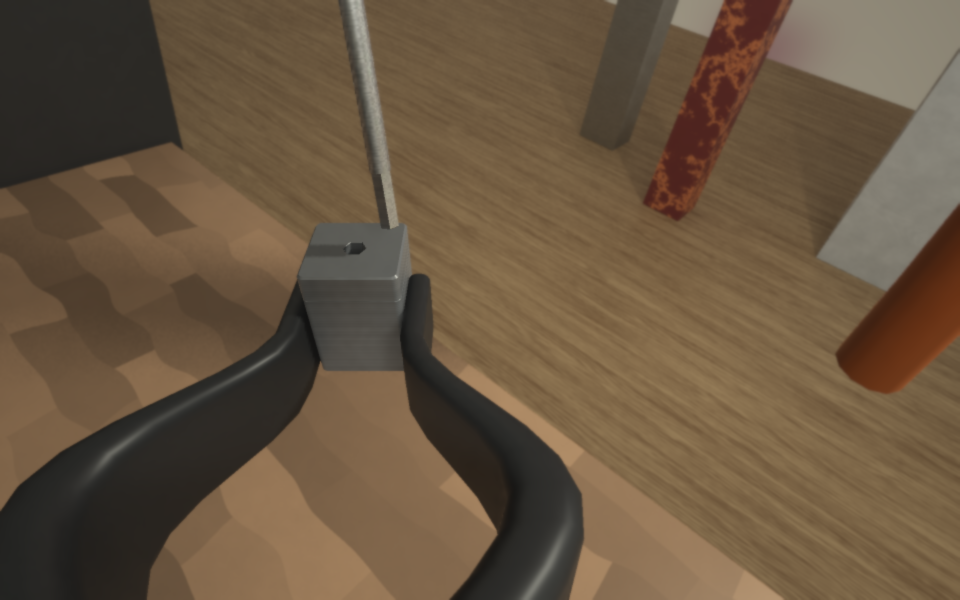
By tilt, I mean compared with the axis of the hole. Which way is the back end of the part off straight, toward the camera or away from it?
Away from the camera, by 11°.
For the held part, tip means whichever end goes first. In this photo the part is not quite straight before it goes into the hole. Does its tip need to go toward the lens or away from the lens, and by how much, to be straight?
Away from the lens, 11°
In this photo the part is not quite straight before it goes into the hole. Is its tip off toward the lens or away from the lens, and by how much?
Toward the lens, 11°
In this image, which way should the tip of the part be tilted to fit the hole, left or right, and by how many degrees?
Left, 2 degrees
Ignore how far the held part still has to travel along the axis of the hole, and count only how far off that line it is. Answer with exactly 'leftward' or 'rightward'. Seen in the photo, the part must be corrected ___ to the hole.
leftward
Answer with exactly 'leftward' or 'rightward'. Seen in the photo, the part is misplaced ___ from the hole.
rightward
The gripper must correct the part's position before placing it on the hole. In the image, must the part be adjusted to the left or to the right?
To the left
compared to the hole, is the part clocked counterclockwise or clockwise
clockwise
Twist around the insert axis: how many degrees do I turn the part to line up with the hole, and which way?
18°, counterclockwise
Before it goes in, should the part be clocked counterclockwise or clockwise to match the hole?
counterclockwise
